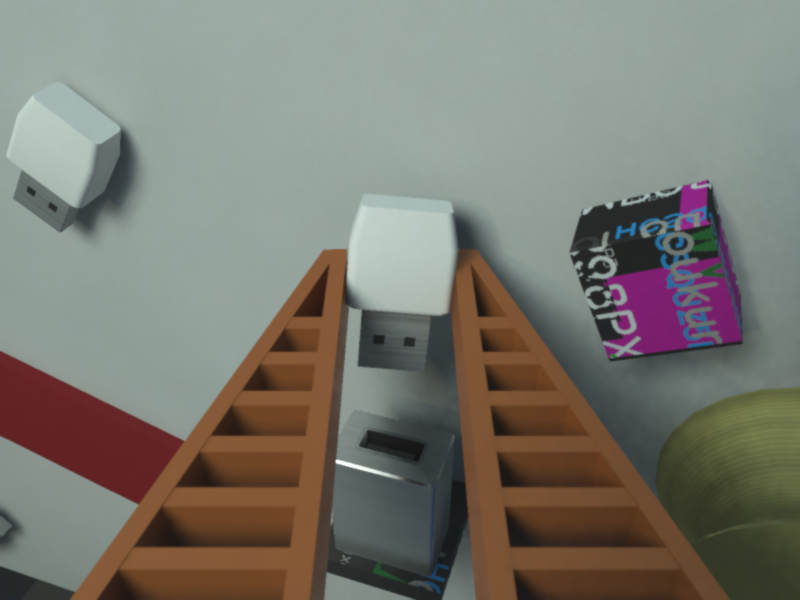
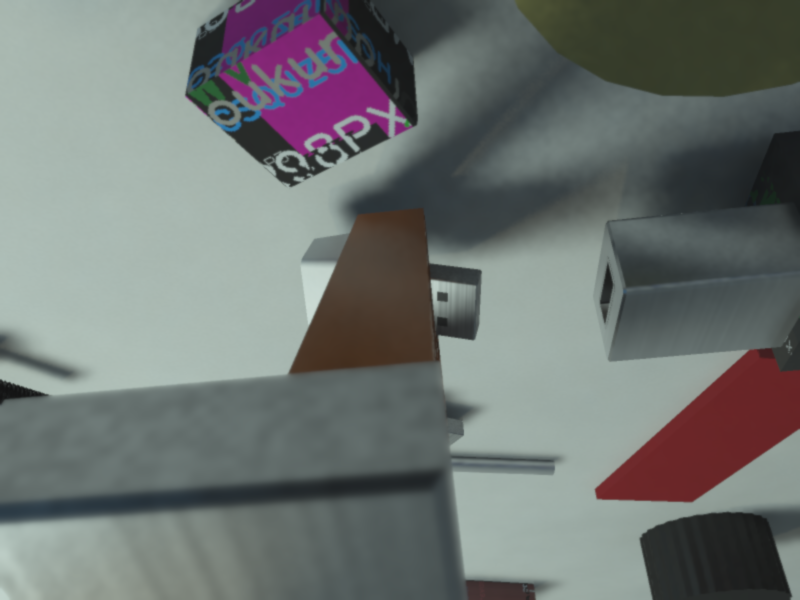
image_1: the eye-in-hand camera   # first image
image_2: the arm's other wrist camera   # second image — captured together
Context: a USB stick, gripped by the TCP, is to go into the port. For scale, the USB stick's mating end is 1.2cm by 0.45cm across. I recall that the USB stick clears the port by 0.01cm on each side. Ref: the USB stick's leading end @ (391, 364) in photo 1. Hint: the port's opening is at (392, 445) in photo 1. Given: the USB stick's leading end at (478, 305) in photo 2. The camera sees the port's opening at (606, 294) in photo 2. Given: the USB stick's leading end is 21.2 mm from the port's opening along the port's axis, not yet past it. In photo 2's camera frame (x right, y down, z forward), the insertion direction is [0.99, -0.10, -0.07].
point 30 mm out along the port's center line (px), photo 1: (390, 325)
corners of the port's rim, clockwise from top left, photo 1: (366, 429), (425, 444), (418, 462), (358, 446)
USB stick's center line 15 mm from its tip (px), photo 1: (399, 285)
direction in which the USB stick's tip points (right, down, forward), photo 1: [-0.09, 0.92, 0.38]
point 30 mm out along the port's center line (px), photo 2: (425, 311)
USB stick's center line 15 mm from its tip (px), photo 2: (392, 293)
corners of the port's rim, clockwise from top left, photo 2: (608, 260), (613, 284), (605, 325), (599, 302)
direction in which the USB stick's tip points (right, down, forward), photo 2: [0.97, 0.13, -0.22]
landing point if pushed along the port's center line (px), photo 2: (606, 293)
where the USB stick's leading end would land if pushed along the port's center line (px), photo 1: (392, 445)

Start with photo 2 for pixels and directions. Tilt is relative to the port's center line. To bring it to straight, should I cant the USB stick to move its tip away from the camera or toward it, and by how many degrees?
Tip away from the camera, 8.4°

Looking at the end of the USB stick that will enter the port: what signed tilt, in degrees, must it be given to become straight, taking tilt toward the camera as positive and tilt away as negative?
-8.4°

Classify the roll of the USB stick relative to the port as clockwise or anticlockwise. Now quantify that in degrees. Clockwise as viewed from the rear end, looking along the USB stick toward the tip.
anticlockwise, 18.6°

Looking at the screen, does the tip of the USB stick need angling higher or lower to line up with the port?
Higher

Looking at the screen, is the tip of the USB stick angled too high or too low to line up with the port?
Too low

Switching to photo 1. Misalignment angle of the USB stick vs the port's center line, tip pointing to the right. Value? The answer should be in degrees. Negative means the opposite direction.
-5.5

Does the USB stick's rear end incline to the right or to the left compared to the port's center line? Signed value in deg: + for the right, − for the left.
+5.5
